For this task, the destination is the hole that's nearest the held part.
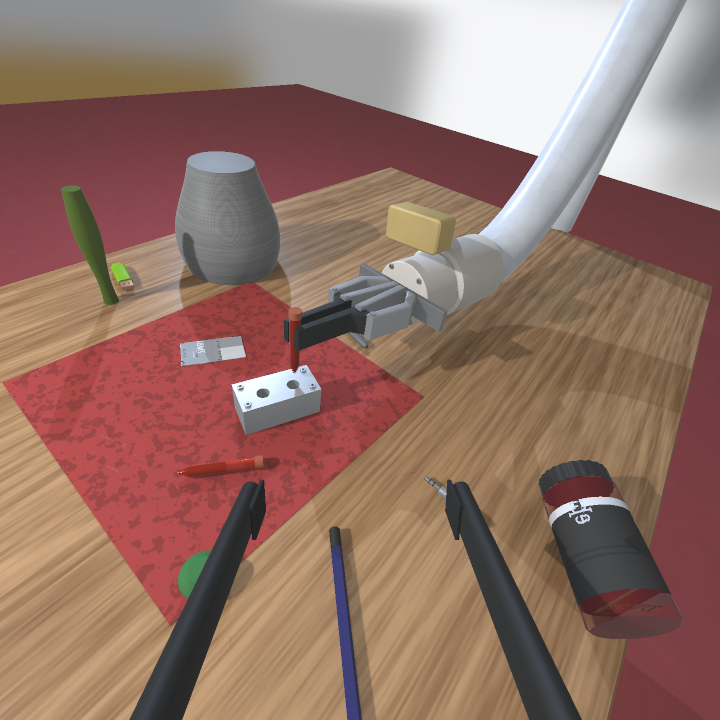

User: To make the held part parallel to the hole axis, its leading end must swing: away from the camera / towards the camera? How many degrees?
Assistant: Away, 4°
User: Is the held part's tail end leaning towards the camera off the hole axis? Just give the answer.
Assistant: No
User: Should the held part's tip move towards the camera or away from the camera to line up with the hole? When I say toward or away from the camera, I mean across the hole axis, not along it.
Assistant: Towards
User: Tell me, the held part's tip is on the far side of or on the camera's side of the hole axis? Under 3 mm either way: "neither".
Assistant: Far side
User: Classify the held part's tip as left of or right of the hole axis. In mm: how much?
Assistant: Right, 1.1 mm
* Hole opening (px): (293, 384)
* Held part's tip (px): (294, 372)
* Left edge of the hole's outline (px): (286, 384)
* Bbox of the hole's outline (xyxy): [286, 380, 299, 389]
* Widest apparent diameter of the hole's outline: 13 px
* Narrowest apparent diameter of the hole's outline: 9 px
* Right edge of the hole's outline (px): (299, 384)
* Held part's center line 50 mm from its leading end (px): (295, 321)
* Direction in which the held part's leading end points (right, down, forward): [-0.11, 0.78, 0.62]
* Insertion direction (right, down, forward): [-0.11, 0.72, 0.68]
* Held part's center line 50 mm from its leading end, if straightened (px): (295, 324)
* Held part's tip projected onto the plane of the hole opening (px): (294, 377)
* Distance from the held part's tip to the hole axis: 7.8 mm
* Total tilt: 4°
